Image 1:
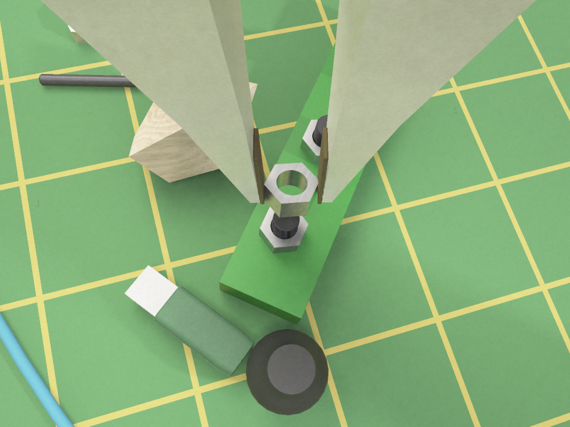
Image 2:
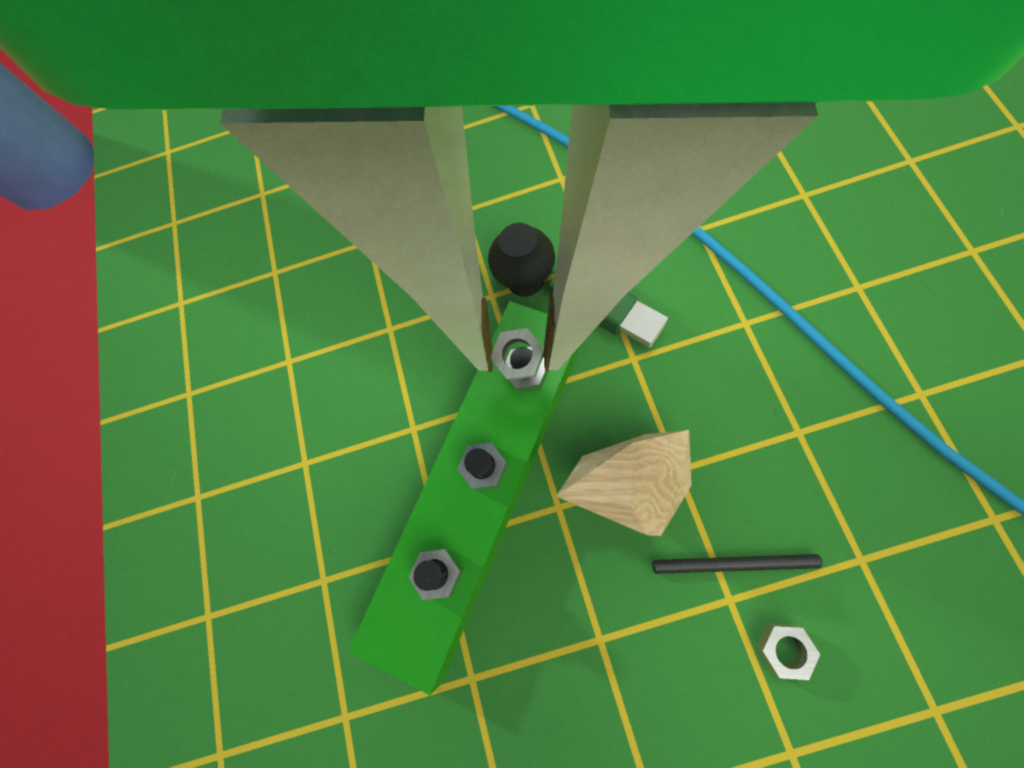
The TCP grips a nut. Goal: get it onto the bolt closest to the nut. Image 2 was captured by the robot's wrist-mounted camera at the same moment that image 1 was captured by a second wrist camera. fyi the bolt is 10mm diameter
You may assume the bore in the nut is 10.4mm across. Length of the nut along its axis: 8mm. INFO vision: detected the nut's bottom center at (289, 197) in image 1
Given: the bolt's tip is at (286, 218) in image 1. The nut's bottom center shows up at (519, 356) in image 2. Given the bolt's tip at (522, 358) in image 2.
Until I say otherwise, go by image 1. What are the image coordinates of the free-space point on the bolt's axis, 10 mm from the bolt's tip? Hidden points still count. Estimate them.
(289, 208)
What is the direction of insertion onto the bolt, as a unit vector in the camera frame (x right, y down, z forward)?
[-0.09, 0.33, 0.94]
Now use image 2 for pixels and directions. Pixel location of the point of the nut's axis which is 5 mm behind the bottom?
(517, 354)
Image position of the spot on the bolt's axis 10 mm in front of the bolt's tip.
(519, 348)
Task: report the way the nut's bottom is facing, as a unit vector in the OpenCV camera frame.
[0.10, 0.06, 0.99]
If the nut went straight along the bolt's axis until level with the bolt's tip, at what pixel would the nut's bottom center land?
(522, 367)
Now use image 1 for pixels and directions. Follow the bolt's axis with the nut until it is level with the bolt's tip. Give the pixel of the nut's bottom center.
(286, 208)
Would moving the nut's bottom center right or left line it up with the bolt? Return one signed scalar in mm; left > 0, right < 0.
-1.0
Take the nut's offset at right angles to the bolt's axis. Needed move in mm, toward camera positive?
3.4 mm
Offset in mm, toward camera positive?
-3.4 mm
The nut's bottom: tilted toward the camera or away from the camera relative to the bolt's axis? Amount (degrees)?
Toward, 13°
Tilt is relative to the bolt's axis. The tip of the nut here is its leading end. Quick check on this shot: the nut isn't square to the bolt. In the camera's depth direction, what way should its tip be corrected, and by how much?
Away from the camera, 13°
